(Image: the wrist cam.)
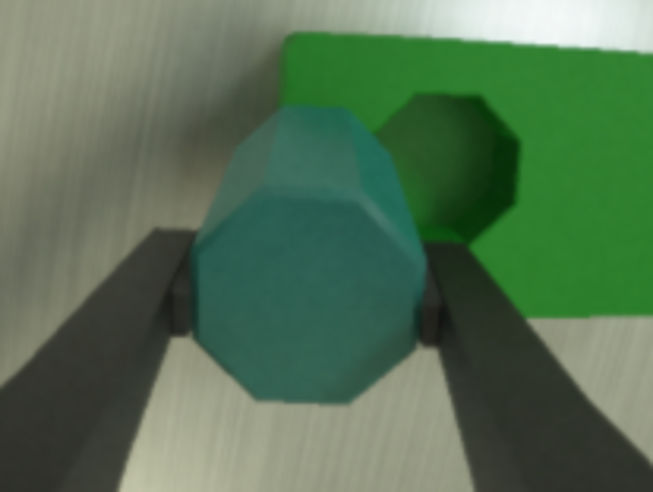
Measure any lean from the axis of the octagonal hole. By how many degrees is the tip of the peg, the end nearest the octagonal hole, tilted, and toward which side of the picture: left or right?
5.5° to the right
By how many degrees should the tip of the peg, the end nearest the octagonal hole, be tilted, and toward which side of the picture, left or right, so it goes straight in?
5.5° to the left
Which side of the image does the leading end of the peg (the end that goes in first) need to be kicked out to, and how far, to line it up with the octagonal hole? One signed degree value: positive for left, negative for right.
5.5°
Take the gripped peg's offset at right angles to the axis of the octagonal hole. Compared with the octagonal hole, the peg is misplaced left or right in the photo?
Left
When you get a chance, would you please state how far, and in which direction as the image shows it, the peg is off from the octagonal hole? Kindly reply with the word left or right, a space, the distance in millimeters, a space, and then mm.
left 27.6 mm
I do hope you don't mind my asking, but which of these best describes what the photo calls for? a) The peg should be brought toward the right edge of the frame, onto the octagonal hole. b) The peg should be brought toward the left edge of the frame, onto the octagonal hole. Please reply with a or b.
a
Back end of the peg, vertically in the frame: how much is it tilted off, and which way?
3.2°, down
